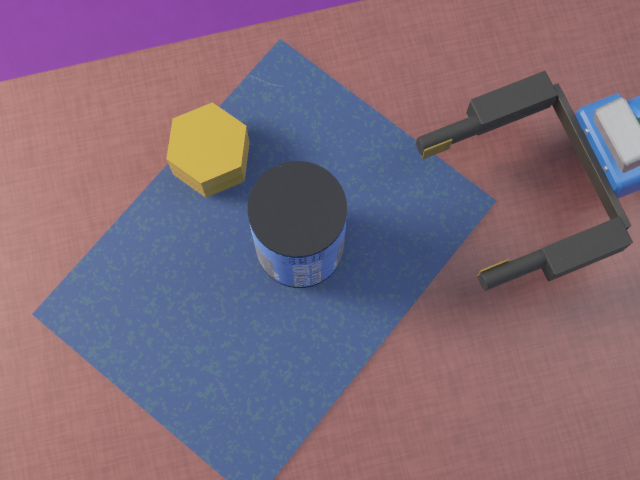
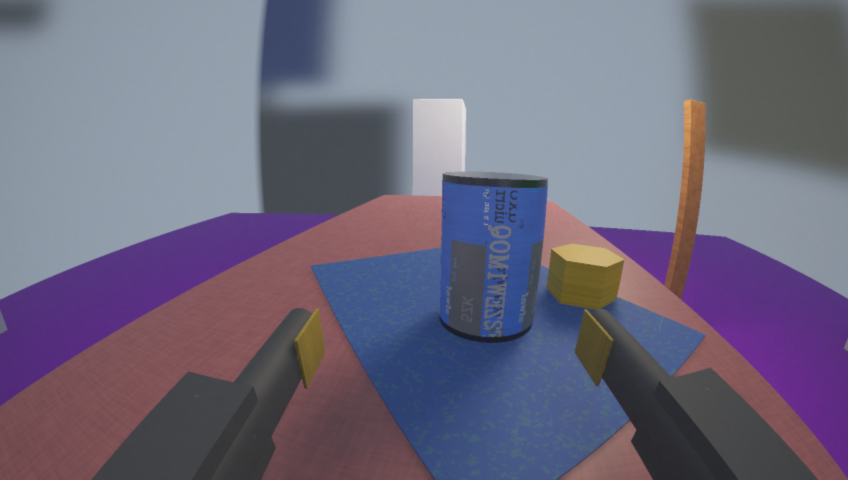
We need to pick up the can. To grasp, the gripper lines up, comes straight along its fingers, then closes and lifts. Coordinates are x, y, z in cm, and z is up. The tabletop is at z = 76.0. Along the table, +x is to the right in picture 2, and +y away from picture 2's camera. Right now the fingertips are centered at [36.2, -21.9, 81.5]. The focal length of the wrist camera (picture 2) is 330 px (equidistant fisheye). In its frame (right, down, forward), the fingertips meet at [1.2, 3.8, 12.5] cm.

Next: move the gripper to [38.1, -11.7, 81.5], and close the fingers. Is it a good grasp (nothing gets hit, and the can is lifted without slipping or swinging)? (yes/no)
no

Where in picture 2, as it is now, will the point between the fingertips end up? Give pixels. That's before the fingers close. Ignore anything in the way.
[469, 256]

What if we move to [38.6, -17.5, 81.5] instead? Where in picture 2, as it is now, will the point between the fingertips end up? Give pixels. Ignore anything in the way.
[492, 290]

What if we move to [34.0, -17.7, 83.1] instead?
[403, 263]
